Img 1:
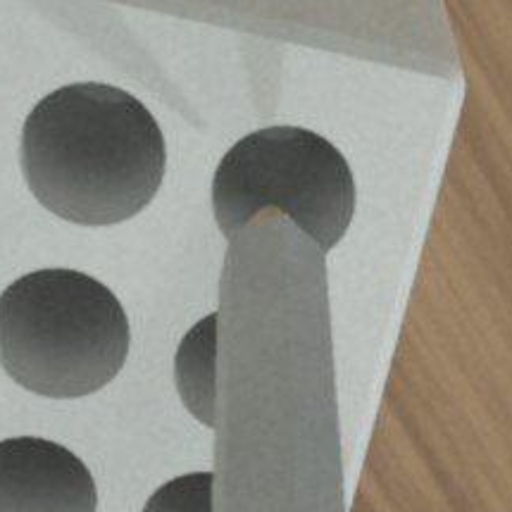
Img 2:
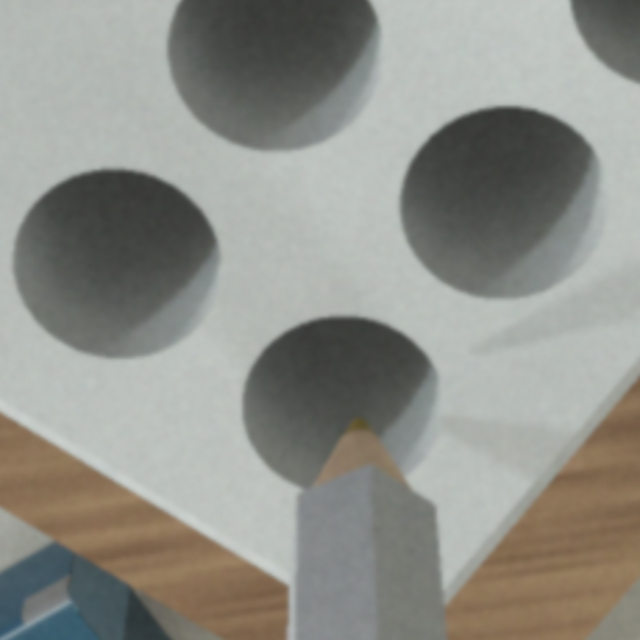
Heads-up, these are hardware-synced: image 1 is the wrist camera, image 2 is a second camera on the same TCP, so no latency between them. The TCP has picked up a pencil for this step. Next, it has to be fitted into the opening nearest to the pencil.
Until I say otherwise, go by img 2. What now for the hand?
It's lined up and straight, so slide it straight in.
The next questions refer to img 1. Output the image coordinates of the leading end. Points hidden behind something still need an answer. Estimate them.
[270, 207]
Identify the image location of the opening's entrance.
[283, 197]
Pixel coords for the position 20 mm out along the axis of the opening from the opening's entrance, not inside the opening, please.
[286, 271]
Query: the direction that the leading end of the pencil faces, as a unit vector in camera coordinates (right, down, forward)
[-0.02, -0.57, 0.82]
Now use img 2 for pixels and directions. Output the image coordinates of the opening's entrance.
[342, 407]
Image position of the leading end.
[359, 424]
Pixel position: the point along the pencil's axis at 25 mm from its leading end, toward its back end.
[364, 609]
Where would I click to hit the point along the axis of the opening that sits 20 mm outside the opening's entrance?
[345, 545]
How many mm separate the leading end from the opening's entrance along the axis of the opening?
5 mm
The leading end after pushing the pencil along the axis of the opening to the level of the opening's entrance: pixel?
[358, 394]
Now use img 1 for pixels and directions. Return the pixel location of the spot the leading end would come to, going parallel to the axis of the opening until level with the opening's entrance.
[269, 191]
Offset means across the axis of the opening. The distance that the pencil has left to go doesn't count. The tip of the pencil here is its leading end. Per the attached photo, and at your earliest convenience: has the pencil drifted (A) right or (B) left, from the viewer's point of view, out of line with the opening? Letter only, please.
B
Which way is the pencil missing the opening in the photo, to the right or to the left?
It's missing it to the left.
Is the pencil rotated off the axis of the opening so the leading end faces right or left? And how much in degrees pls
0 deg
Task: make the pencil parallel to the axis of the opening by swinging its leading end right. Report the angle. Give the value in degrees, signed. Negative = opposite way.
0
